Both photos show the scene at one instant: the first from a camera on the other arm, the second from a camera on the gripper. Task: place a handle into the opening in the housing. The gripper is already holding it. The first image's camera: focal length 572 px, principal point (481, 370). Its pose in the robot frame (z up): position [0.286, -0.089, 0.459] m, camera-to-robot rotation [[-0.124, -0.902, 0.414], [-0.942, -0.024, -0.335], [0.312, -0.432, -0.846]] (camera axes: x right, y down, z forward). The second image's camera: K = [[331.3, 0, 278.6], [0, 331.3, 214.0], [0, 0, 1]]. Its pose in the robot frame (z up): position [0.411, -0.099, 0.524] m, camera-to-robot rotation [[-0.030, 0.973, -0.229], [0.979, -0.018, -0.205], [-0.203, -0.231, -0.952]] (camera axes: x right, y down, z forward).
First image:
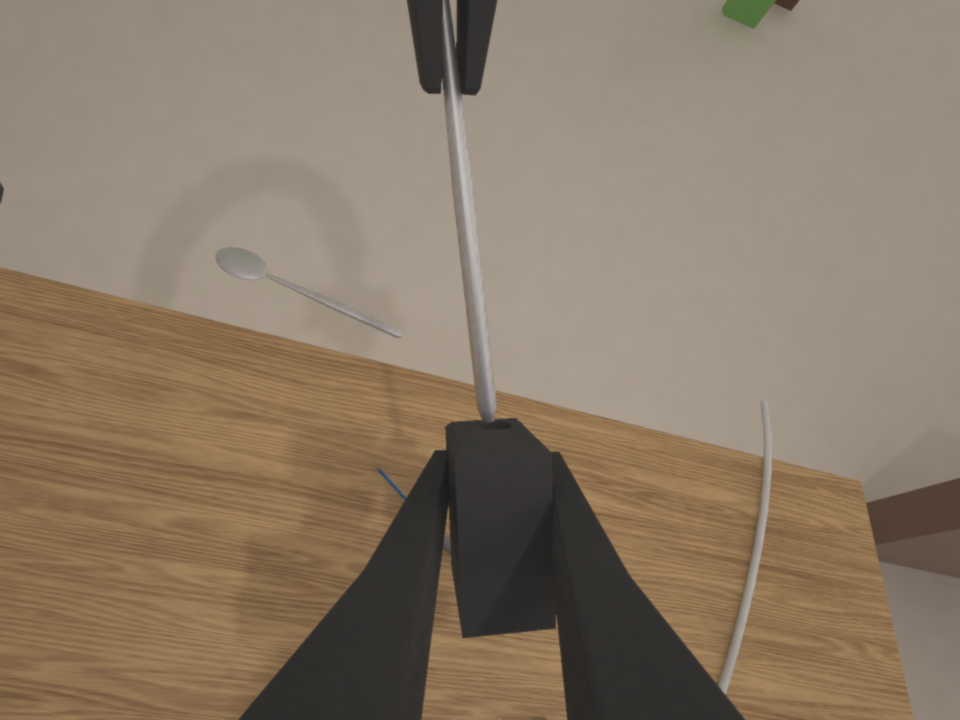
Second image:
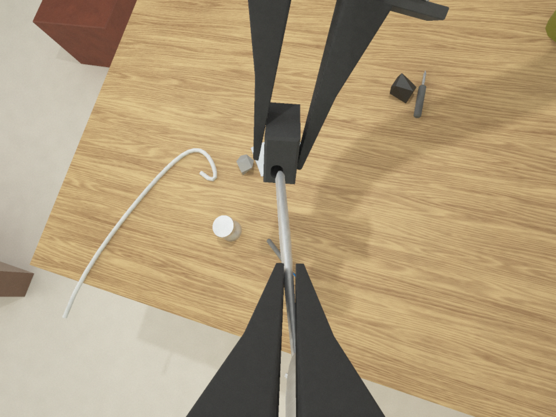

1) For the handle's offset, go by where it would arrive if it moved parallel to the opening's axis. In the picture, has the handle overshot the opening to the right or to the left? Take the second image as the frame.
It has overshot to the right.

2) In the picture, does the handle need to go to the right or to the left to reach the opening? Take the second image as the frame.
It needs to go to the left.

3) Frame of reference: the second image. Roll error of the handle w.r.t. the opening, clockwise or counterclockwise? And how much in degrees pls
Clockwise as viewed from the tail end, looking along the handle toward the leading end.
Clockwise, 12°

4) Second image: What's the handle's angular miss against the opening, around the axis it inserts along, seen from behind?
12 degrees clockwise

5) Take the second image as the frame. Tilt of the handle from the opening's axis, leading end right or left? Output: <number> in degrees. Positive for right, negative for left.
-5

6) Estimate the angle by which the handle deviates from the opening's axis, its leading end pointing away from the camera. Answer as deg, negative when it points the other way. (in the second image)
5

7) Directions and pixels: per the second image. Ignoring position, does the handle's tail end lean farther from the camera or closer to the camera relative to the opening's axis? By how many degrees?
Closer, 5°

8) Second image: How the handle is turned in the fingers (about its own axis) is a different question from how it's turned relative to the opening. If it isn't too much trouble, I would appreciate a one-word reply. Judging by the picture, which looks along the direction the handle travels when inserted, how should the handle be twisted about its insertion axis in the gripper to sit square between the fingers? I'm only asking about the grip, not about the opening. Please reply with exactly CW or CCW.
CCW

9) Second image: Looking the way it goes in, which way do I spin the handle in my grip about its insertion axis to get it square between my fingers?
Counterclockwise
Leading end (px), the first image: (488, 419)
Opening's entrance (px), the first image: (495, 425)
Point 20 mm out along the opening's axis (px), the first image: (493, 349)
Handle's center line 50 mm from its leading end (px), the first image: (467, 225)
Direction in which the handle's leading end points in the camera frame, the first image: [0.11, 0.98, 0.19]
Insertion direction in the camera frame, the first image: [0.04, 0.99, 0.10]
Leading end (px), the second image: (279, 173)
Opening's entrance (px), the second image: (276, 172)
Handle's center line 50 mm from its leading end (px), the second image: (284, 227)
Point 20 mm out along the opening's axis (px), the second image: (275, 192)
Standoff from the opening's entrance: 1.6 mm
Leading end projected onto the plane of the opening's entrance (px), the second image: (279, 172)
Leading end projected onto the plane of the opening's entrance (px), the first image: (488, 425)
